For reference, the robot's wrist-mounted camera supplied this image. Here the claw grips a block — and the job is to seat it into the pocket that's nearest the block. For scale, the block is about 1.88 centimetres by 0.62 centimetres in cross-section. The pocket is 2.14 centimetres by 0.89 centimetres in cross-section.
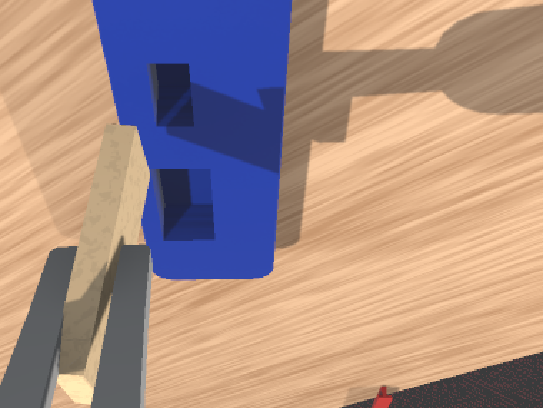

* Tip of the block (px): (129, 149)
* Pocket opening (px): (171, 96)
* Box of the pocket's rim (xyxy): [146, 63, 194, 126]
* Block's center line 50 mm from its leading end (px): (81, 374)
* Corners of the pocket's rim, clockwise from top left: (146, 63), (188, 63), (194, 126), (156, 126)
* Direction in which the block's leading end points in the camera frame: [0.10, -0.90, 0.43]
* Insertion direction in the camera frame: [-0.03, -0.88, 0.47]
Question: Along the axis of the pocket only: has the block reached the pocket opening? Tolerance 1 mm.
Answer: No
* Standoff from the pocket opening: 14 mm
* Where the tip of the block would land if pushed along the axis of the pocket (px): (133, 97)
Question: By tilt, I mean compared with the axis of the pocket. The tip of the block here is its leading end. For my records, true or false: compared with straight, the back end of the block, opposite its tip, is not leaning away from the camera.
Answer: False
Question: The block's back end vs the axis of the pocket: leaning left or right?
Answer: Left
